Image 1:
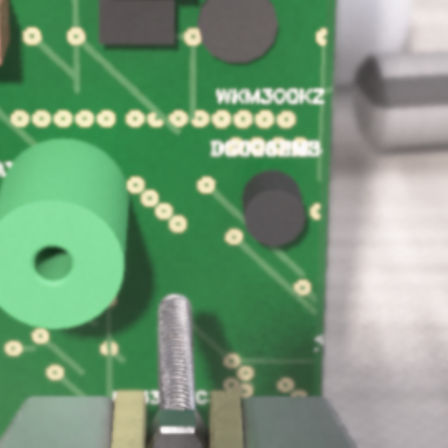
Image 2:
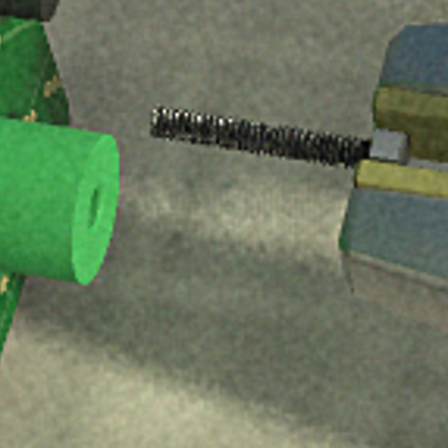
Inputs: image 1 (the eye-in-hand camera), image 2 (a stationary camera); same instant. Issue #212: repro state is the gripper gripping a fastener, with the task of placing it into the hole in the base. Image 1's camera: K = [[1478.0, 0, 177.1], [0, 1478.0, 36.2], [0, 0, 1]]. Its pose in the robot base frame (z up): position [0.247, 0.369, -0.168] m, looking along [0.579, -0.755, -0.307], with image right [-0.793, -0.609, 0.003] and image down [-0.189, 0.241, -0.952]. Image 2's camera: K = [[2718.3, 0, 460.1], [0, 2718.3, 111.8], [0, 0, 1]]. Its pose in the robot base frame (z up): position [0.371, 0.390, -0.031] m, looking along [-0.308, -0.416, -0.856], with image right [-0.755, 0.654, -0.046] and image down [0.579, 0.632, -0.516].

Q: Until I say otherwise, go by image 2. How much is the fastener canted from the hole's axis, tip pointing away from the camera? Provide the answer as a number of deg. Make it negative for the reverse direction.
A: -1
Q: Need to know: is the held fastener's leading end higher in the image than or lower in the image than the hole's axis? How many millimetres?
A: higher, 8.1 mm
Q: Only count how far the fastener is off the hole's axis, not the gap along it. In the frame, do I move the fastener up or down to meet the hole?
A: down
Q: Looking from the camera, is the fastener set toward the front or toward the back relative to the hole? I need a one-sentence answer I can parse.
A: It is set toward the back.
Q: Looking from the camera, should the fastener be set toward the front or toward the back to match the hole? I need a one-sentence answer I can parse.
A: It should be set toward the front.
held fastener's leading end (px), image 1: (175, 308)
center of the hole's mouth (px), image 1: (52, 265)
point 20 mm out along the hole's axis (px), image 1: (31, 383)
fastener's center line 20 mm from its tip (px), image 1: (177, 439)
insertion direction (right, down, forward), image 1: [0.00, -0.31, 0.95]
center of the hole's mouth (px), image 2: (96, 209)
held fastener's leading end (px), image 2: (154, 121)
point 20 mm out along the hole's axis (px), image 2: (329, 246)
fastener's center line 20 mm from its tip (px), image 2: (380, 157)
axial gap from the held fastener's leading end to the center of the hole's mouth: 1.6 mm
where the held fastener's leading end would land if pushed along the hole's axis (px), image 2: (136, 118)
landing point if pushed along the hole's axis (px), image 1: (175, 299)
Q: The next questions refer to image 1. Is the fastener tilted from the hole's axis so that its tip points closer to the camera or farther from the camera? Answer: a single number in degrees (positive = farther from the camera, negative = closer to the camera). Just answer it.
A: -1
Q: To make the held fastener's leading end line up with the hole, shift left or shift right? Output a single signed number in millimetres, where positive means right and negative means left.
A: -11.2
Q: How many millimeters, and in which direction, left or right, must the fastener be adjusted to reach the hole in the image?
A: 11.2 mm, left
